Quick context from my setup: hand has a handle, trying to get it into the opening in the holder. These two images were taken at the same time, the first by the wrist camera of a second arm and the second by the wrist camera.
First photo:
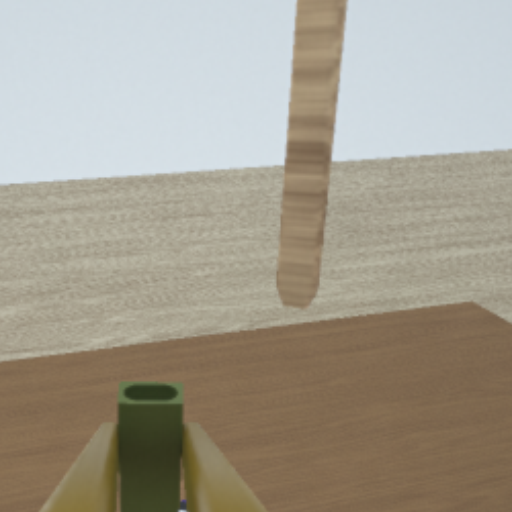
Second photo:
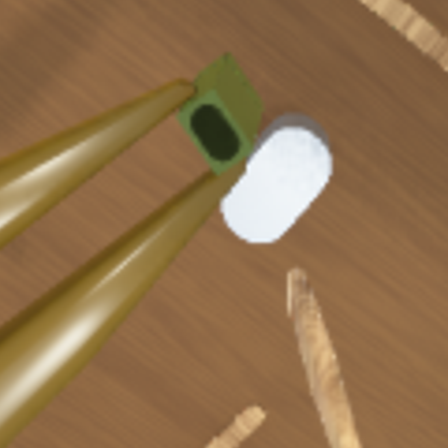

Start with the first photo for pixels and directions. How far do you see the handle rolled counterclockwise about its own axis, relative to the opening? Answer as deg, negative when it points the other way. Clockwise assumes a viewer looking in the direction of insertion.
-33
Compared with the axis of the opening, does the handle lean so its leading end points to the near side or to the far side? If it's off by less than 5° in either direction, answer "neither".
near side
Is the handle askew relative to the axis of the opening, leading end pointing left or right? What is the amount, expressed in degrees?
2° right
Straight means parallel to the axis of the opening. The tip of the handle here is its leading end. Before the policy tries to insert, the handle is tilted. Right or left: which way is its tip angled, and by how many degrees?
Right, 2 degrees
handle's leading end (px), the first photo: (295, 306)
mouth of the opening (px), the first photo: (150, 392)
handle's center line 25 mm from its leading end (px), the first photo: (305, 184)
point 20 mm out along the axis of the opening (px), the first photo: (151, 314)
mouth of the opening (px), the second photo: (215, 133)
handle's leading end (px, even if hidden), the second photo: (295, 285)
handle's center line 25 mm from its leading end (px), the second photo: (305, 317)
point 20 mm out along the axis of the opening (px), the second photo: (207, 156)
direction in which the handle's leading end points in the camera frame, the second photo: [-0.08, -0.42, 0.91]
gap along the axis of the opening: 22.3 mm
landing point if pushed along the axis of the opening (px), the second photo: (298, 252)
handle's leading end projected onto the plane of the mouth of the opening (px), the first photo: (283, 393)
